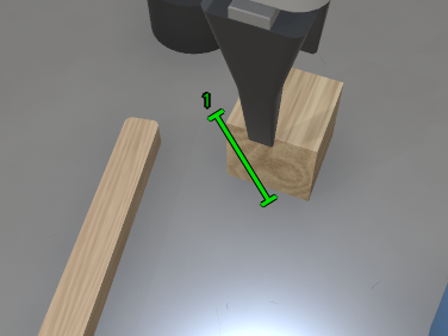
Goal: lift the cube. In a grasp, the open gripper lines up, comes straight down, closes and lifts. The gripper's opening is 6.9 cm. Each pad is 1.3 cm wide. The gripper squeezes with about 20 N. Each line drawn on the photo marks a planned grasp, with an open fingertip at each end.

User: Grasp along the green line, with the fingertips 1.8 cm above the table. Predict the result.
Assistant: It slips out as the fingers close.
